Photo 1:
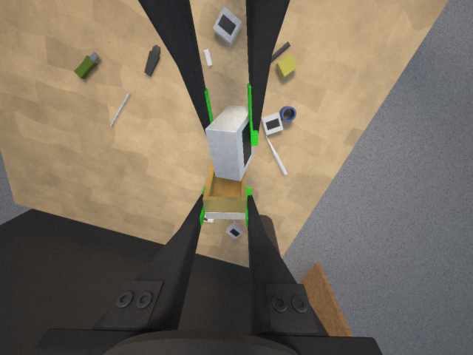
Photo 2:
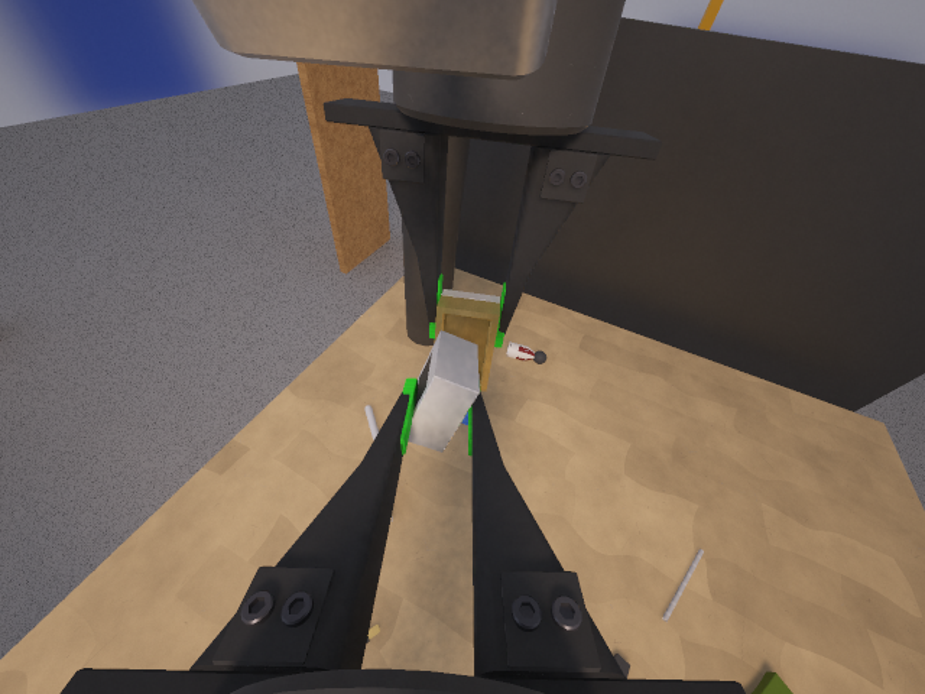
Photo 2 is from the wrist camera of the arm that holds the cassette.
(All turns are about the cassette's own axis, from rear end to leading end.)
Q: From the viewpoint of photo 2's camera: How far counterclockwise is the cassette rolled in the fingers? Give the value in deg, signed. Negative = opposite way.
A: -24
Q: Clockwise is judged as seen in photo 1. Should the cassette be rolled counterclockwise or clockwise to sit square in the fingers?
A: Counterclockwise
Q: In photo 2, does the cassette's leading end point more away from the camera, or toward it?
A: Away
